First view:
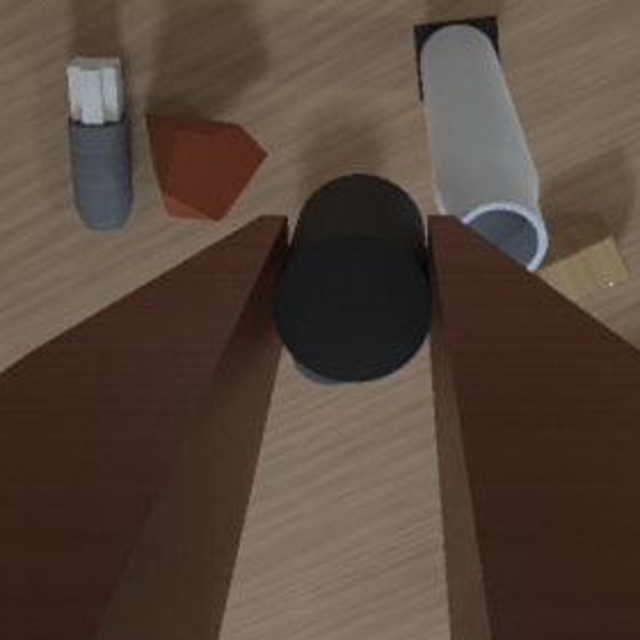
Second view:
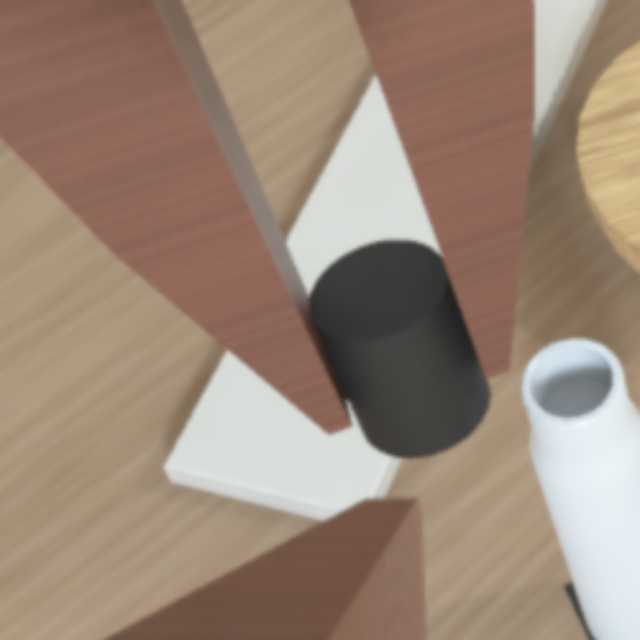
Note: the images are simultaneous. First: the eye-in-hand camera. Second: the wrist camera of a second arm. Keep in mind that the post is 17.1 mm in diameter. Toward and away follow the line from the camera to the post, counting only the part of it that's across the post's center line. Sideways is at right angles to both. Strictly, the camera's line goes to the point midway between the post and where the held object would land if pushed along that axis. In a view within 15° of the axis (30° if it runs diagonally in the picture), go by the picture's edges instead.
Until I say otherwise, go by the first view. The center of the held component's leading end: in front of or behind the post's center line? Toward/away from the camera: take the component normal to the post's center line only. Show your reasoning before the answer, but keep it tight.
The first view: leading end at [360, 235], post at [498, 244]
The second view: leading end at [425, 407], post at [571, 381]
Let g be the gap along the axis, d the offset away from the first view's camera, and s the offset to the right in the first view
s ≈ -23.5 mm
In the first view it looks -6.0 mm out along the axis: 0.55 g + 0.82 d + 0.12 s = -6.0
In the second view it looks 2.4 mm out along the axis: 0.54 g - 0.83 d + 0.14 s = 2.4
Solving: g = 2.3 mm, d = -5.4 mm
Answer: In front
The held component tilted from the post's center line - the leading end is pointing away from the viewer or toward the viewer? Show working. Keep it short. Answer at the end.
If it were straight, the held component would be seen about 32° from end-on
It's seen about 21° from end-on
Its rear end leans 32 - 21 = 11° toward the viewer, so its leading end points away from the viewer
Answer: Away
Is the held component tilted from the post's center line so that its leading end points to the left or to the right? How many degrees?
Left, 1 degree
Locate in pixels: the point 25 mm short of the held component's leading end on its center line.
[353, 300]
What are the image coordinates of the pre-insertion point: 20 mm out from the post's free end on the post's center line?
[514, 316]
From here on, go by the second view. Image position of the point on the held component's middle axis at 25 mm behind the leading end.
[383, 302]
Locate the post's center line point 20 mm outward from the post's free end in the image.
[553, 315]
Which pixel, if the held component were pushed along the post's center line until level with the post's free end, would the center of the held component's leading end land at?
[428, 414]
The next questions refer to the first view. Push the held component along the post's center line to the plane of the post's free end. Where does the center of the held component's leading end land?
[360, 228]
